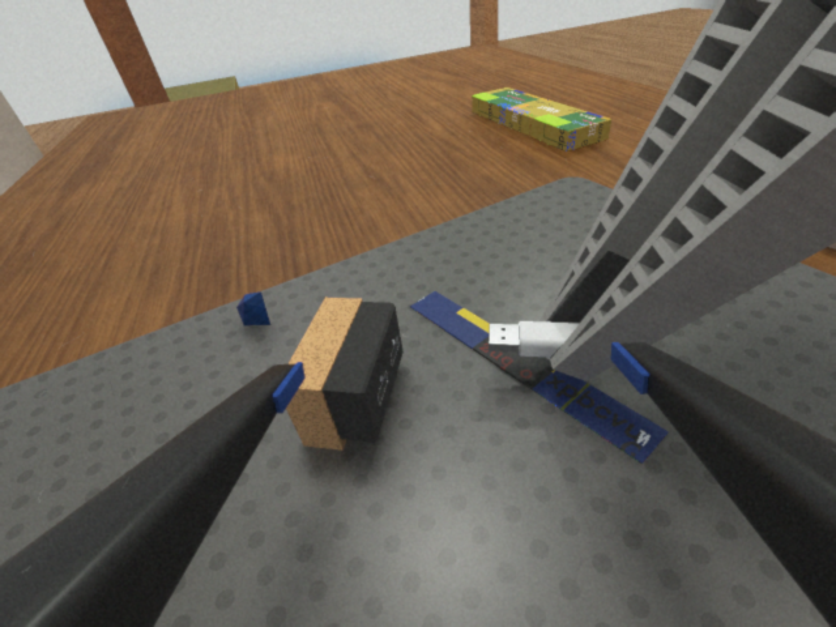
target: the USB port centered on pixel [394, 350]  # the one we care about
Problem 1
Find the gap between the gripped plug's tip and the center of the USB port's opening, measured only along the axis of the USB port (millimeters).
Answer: 38
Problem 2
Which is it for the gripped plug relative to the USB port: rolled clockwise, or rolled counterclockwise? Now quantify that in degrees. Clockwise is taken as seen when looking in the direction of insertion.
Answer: 0°
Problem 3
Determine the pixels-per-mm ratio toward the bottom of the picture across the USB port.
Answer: 2.4
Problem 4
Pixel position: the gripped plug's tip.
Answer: (489, 337)
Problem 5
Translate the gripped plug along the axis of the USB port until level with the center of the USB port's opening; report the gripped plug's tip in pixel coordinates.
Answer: (400, 332)
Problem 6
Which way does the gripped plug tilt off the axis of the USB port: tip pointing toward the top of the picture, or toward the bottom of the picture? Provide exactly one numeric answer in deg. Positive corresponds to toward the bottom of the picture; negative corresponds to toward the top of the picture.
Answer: 1
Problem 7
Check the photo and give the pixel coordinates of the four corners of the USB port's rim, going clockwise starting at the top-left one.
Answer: (397, 336), (398, 344), (392, 365), (390, 357)
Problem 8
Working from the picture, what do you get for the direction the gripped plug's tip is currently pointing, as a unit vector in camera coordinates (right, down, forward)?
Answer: [-0.99, -0.03, 0.17]
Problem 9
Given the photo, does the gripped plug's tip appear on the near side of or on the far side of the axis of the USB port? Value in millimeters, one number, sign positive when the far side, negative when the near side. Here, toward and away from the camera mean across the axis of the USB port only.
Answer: 7
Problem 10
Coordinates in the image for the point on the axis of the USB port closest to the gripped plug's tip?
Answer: (487, 356)
